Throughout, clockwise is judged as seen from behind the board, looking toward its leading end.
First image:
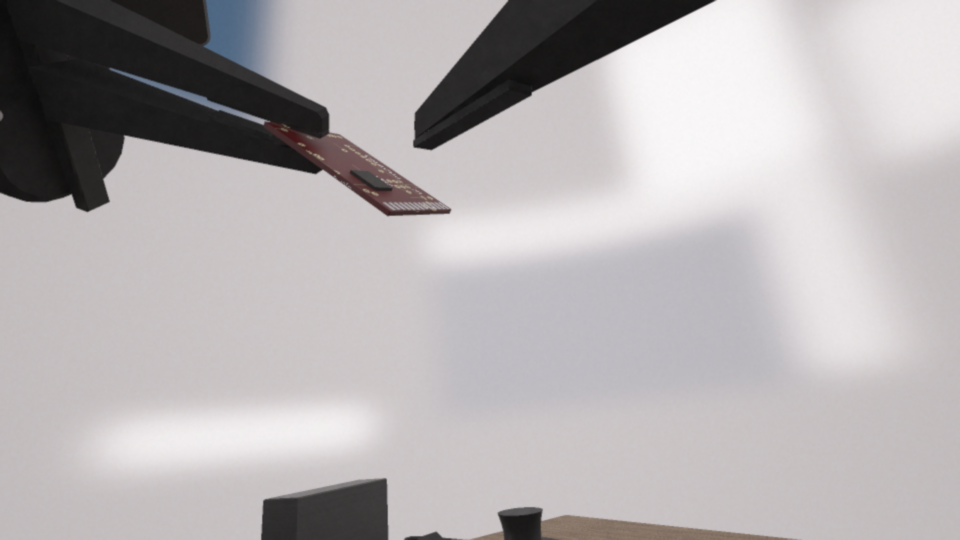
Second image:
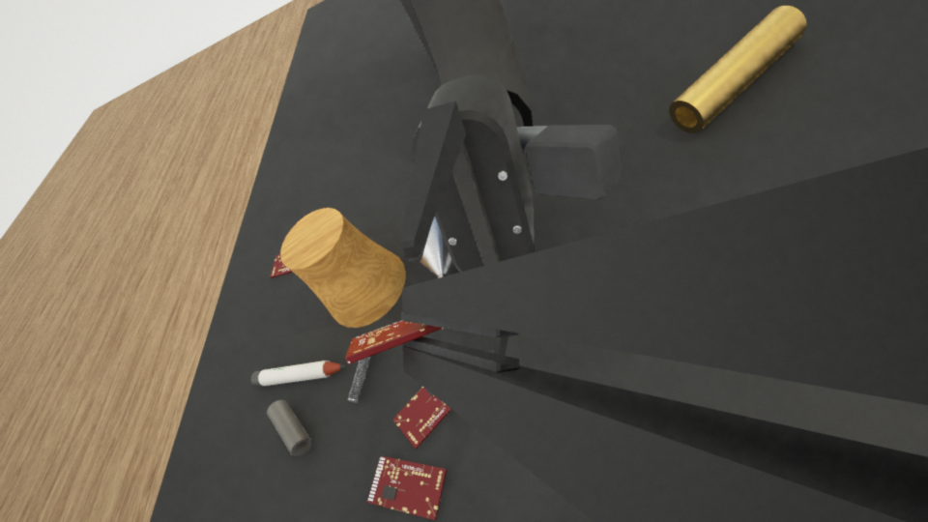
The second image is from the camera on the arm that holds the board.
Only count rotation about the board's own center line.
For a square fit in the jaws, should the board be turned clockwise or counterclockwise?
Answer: Clockwise
